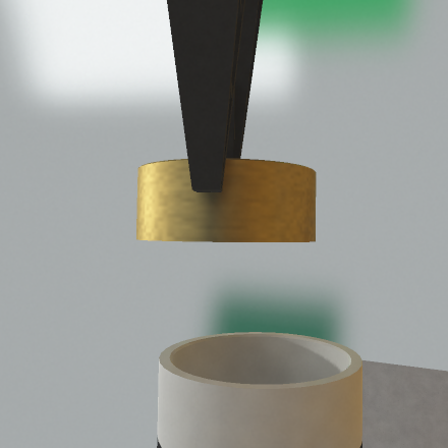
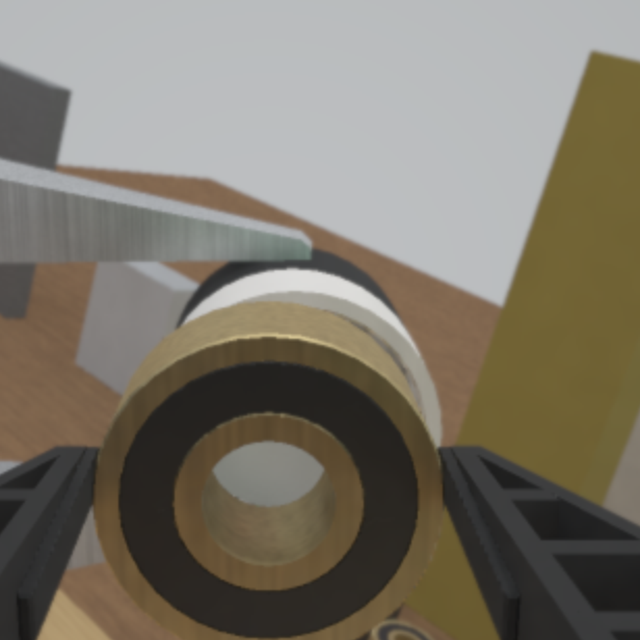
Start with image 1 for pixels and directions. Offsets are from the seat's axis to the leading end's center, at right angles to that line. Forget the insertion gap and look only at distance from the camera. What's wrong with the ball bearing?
Too close to the camera.
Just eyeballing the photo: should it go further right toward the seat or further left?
It should go further right.
